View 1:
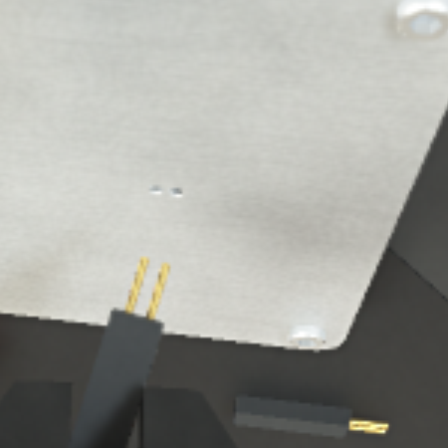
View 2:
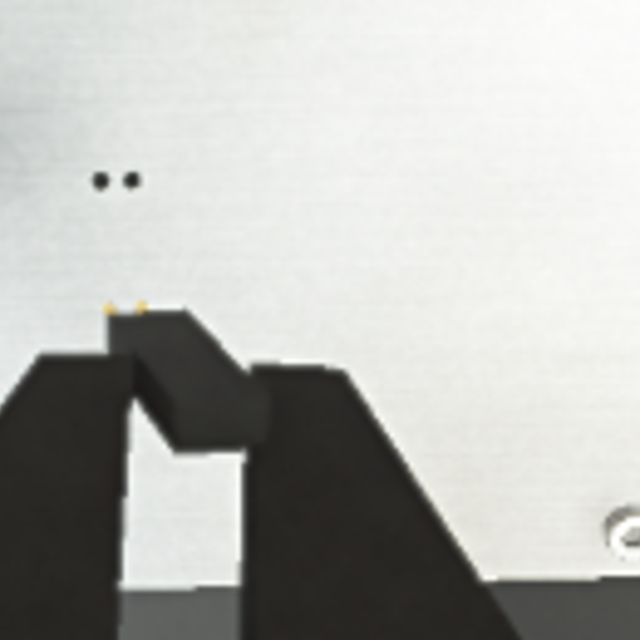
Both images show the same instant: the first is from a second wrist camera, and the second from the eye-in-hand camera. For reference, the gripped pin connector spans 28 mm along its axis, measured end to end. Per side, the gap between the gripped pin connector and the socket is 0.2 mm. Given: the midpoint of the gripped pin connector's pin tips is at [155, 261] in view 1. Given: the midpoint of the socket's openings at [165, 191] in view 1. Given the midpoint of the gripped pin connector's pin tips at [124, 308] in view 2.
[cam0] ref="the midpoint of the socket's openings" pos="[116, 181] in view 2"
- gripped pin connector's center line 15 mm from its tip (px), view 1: [117, 384]
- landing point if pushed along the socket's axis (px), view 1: [167, 170]

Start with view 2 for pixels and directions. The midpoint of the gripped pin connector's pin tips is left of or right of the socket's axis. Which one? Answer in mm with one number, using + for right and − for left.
0
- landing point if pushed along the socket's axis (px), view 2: [116, 232]
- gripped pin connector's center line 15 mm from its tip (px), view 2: [172, 366]

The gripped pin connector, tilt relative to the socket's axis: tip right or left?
left

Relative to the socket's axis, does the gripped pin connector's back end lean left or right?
right
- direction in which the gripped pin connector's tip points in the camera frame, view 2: [-0.19, -0.24, 0.95]

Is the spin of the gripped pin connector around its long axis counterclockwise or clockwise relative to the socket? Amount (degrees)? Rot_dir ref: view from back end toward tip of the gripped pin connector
Can't tell exactly from this view: somewhere between 11° clockwise and 18° counterclockwise. I'd look again from closer, or from another side.

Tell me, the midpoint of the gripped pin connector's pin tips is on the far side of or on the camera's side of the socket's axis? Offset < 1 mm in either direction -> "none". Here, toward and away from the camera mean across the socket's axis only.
far side

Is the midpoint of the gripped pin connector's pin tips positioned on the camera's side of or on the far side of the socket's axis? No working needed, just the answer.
far side
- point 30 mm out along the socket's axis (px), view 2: [138, 378]
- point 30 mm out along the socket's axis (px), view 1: [136, 417]

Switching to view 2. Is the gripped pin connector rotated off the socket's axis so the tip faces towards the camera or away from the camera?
away

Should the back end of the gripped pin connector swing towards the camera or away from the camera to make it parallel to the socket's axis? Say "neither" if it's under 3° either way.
away
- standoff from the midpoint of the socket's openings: 12 mm

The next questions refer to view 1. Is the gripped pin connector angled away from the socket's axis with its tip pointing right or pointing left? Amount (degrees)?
9° right

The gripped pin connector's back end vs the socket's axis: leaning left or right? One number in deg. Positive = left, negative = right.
9
